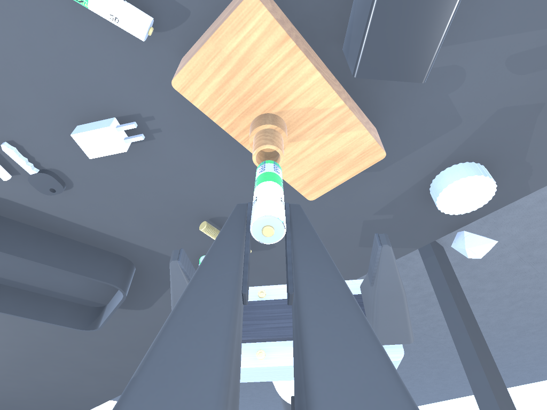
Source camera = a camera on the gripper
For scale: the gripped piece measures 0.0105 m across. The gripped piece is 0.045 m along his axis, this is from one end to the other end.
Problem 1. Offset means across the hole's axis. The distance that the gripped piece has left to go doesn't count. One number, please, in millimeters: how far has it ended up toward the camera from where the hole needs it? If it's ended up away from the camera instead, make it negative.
+3 mm
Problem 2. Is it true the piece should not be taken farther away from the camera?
No
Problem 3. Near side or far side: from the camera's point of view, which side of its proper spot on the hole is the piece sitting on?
Near side
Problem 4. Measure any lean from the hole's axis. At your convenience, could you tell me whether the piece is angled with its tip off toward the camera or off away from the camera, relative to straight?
Away
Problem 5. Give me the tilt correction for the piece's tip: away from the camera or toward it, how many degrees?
Toward the camera, 18°
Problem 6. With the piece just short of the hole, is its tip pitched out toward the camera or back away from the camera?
Back away from the camera
